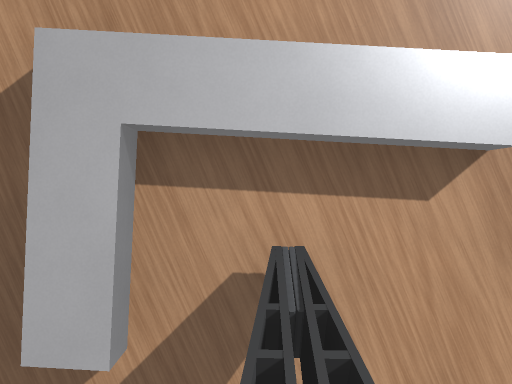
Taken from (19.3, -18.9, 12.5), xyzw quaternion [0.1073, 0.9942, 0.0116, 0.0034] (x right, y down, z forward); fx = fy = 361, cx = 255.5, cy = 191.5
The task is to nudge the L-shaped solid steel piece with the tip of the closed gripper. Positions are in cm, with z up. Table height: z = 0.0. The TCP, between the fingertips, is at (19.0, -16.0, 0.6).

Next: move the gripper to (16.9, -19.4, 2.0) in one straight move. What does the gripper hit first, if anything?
Nothing
